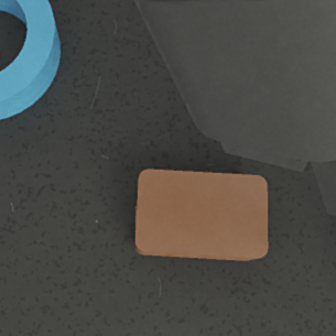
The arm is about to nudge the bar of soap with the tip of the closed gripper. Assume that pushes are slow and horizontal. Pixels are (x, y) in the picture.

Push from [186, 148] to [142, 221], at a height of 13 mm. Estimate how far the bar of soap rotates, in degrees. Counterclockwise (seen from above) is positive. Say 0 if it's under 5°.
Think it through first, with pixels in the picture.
In the picture, it goes mostly down.
The center of mass is at [198, 216].
The push's line passes left of the center of mass.
Pushing down, left of the center of mass, turns it counterclockwise.
Answer: 36
